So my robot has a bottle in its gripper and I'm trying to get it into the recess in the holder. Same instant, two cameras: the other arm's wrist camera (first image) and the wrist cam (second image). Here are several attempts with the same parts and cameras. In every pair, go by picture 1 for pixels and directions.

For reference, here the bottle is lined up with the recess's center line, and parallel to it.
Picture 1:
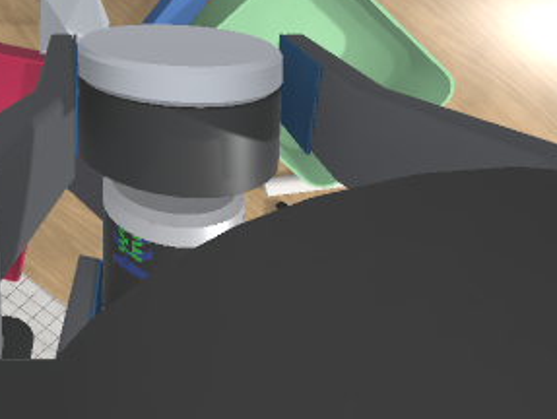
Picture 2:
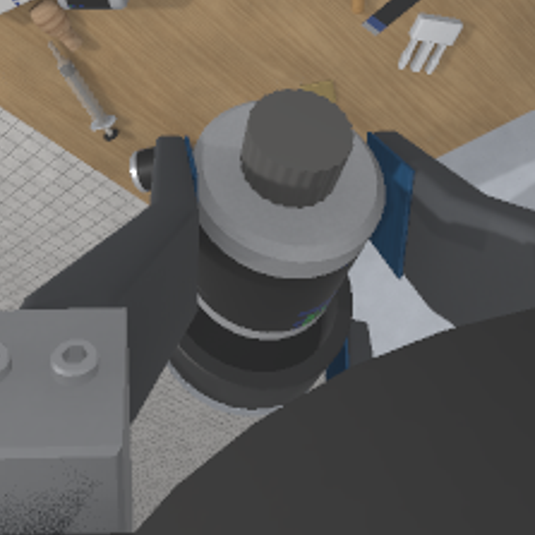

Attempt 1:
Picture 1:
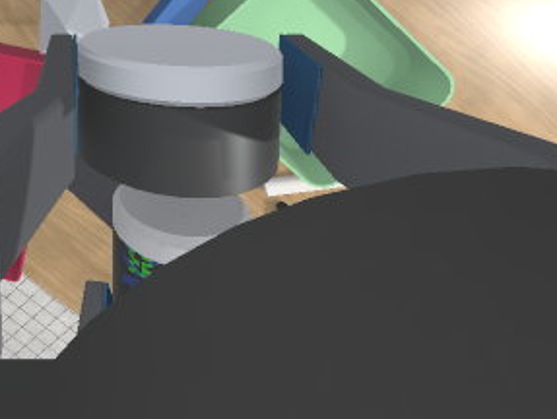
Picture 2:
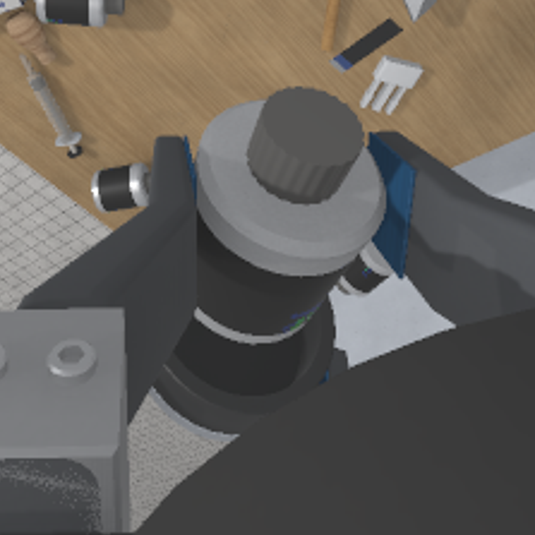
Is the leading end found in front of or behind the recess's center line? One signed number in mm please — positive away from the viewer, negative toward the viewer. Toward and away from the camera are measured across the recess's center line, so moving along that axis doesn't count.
2
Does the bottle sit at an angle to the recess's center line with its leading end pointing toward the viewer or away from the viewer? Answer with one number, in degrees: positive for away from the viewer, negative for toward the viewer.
0.0

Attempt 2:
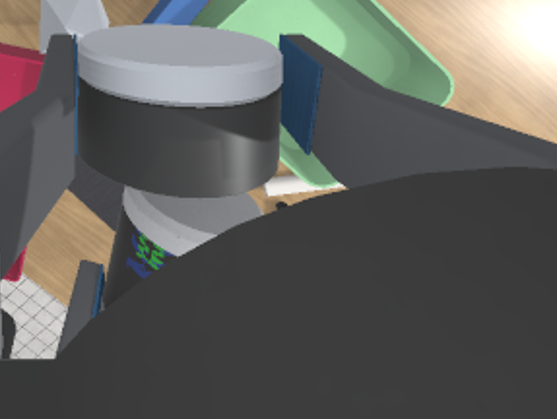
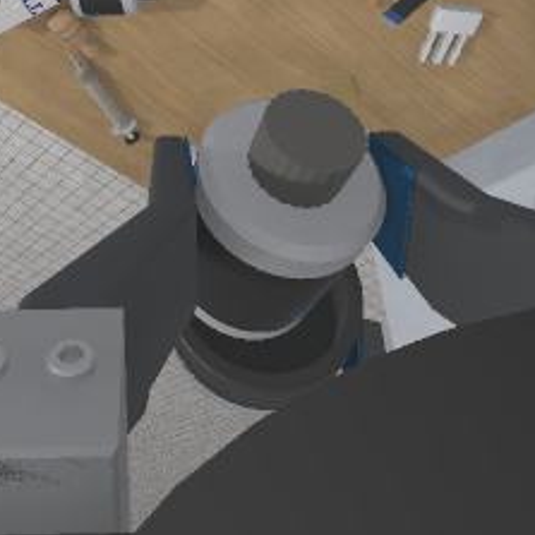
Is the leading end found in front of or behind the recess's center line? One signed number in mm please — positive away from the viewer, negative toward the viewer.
0

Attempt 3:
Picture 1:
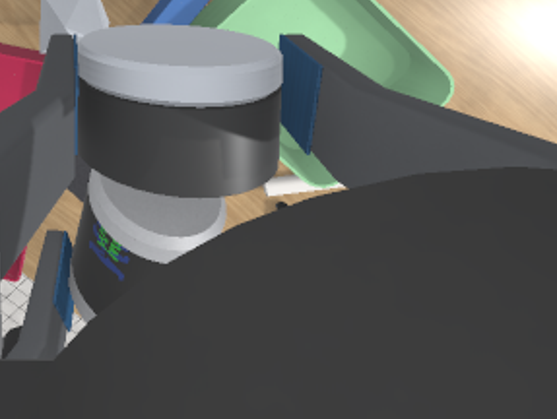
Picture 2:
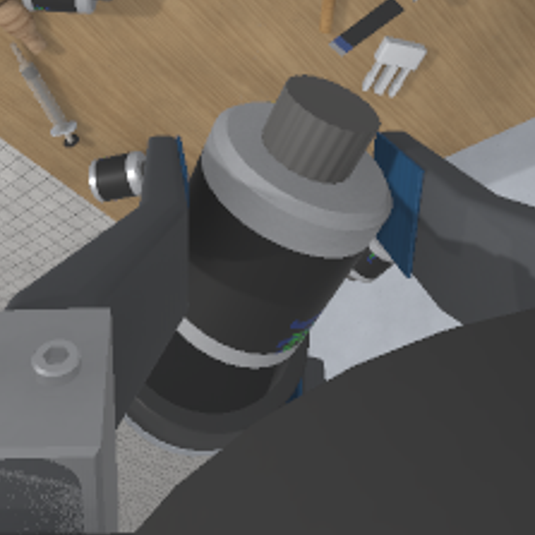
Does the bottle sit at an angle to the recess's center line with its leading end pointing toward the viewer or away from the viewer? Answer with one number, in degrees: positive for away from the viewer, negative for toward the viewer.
-16.5

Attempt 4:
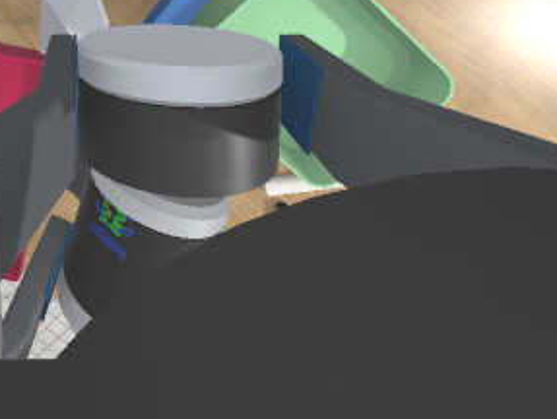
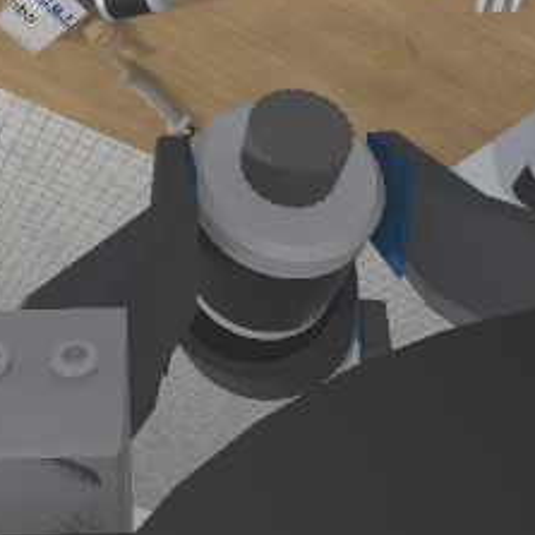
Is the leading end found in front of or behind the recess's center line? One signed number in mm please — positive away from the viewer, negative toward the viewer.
-1
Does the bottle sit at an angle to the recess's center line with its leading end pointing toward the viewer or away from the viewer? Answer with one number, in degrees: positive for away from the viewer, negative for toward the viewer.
-0.3
